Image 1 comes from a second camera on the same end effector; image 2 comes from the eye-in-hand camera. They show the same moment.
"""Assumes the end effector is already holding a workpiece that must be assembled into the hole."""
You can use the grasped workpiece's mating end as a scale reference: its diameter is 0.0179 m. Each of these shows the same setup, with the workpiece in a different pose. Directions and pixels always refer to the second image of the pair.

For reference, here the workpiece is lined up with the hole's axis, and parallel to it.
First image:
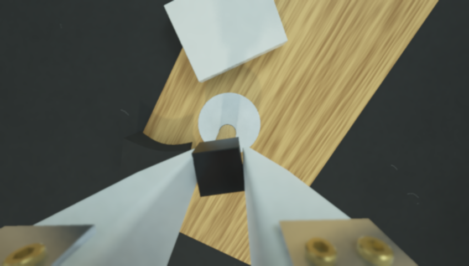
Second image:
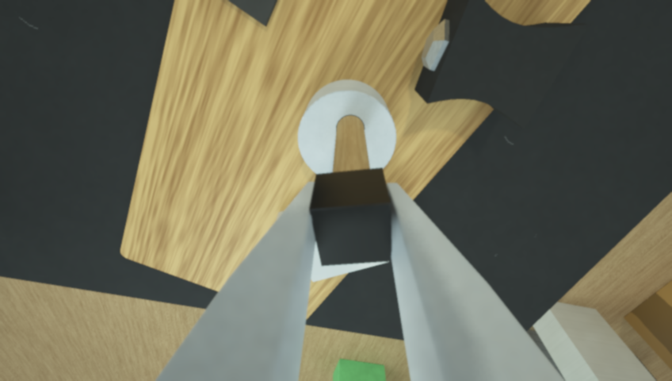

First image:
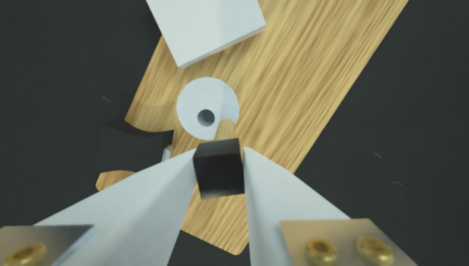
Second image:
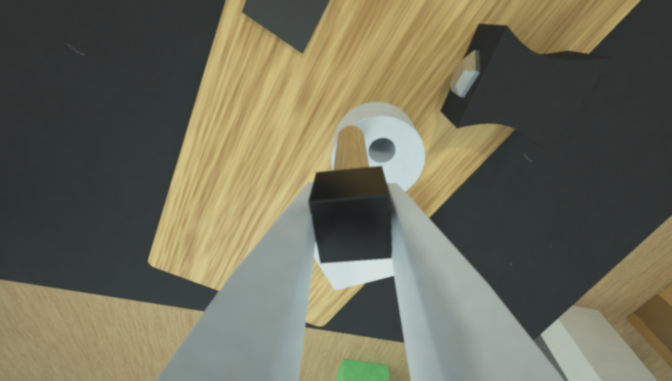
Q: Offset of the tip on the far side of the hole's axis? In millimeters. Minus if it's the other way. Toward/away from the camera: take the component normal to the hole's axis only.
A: -13.3
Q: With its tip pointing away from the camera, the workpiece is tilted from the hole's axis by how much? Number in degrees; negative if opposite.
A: 5
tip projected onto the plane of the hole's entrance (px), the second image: (350, 137)

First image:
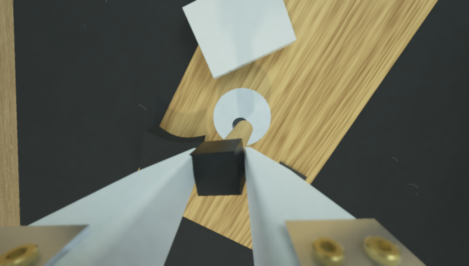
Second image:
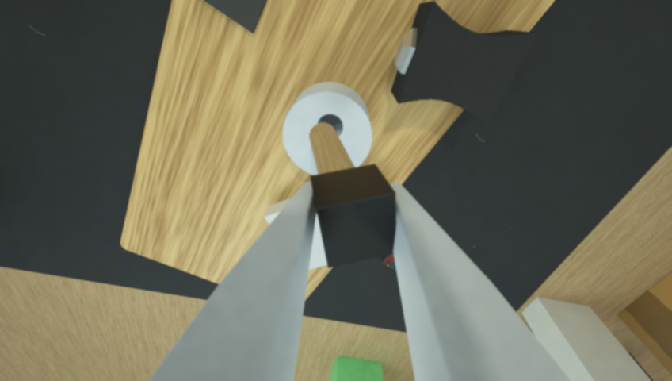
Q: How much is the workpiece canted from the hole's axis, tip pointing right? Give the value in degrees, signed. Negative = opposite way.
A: -10
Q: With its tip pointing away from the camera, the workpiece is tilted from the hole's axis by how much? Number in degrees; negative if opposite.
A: 5
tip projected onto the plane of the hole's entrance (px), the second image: (324, 126)

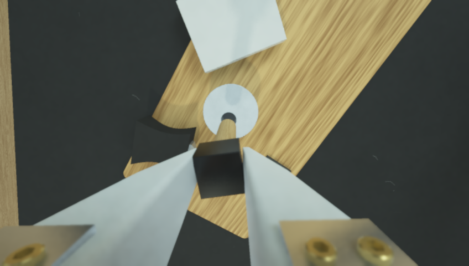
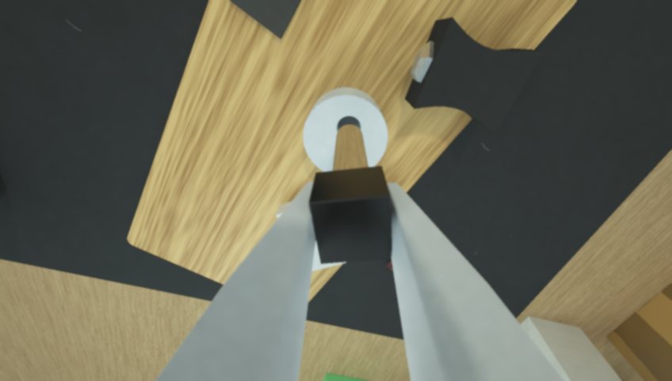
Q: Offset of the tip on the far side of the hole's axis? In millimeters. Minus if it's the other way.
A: -2.1
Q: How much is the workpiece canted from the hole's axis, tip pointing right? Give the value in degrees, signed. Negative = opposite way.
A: 0
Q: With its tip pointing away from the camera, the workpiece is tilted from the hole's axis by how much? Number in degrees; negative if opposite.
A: 1
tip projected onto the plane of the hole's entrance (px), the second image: (349, 125)

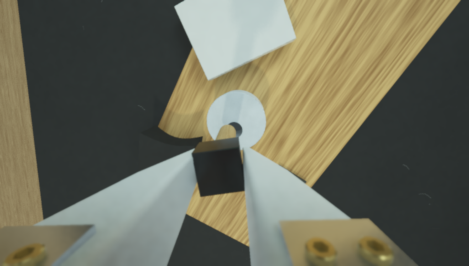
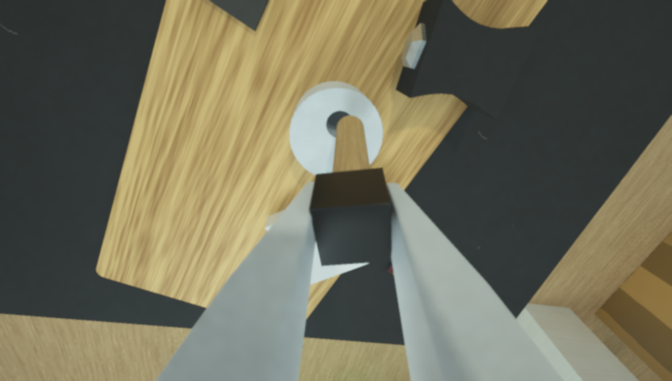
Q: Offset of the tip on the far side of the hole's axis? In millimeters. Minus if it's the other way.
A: 2.0
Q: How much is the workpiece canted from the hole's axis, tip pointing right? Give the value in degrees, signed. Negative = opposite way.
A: 7
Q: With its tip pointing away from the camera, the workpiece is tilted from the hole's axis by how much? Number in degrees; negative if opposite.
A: -2
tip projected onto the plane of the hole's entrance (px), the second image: (348, 124)

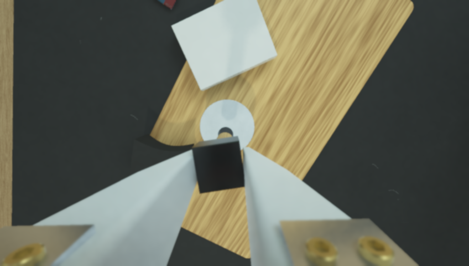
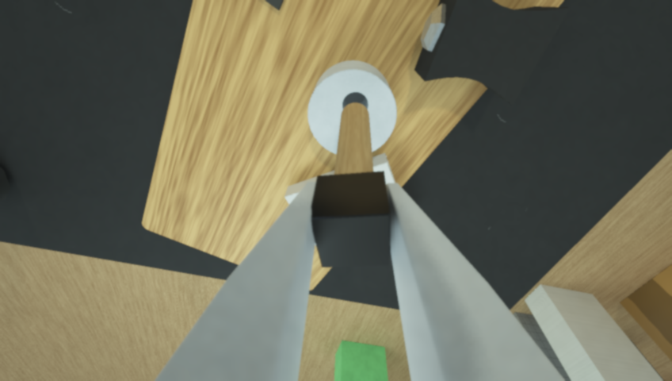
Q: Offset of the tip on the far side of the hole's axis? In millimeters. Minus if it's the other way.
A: -1.7
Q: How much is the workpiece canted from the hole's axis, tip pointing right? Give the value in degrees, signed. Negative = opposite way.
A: 1
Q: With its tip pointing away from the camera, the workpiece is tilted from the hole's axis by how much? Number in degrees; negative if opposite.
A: -4
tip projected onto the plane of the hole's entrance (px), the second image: (354, 103)
